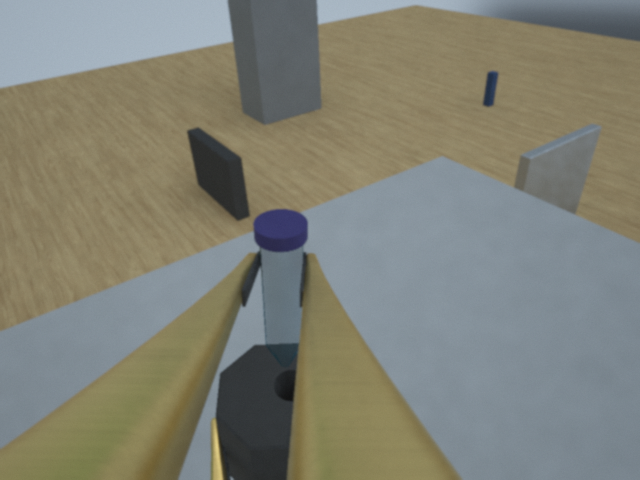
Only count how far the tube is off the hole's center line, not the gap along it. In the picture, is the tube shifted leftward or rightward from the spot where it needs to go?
It's shifted leftward.
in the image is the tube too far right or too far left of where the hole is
too far left
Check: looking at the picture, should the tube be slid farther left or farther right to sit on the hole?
Farther right
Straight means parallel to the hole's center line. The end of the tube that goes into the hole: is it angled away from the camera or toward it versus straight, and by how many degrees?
Toward the camera, 6.8°
